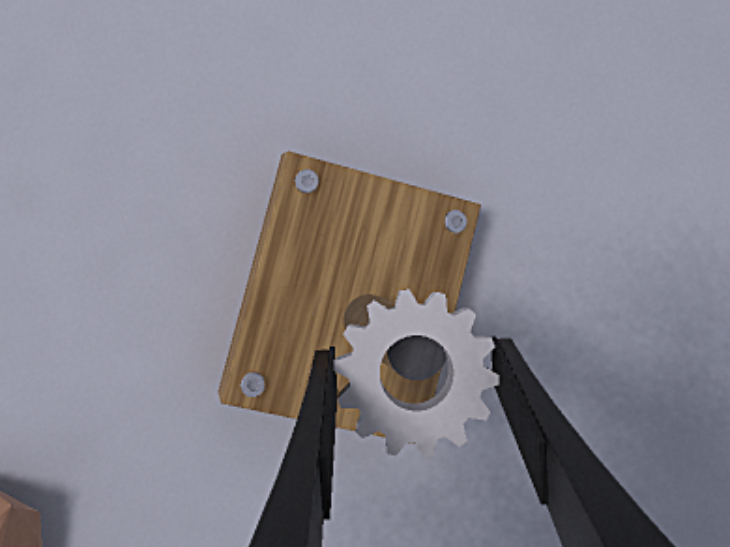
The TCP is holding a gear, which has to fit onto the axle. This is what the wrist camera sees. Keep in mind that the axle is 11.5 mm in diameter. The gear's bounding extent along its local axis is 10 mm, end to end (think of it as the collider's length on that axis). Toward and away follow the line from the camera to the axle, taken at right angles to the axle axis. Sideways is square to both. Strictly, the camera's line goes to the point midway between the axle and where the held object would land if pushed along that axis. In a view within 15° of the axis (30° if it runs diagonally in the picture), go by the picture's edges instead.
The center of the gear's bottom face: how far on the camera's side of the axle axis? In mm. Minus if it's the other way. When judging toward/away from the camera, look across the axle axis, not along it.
0.6

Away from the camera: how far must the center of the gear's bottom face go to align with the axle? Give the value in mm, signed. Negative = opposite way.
0.6

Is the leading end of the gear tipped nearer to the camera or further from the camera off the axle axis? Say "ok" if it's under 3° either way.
Further

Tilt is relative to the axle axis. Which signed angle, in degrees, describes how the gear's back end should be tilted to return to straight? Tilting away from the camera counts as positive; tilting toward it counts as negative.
+14°
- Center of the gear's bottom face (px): (413, 367)
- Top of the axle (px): (418, 348)
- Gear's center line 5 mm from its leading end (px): (415, 370)
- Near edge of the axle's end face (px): (391, 332)
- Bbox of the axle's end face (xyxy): [387, 316, 448, 380]
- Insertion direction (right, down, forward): [-0.24, 0.04, 0.97]
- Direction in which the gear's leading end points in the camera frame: [-0.02, 0.14, 0.99]
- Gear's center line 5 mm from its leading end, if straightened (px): (421, 373)
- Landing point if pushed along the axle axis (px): (406, 362)
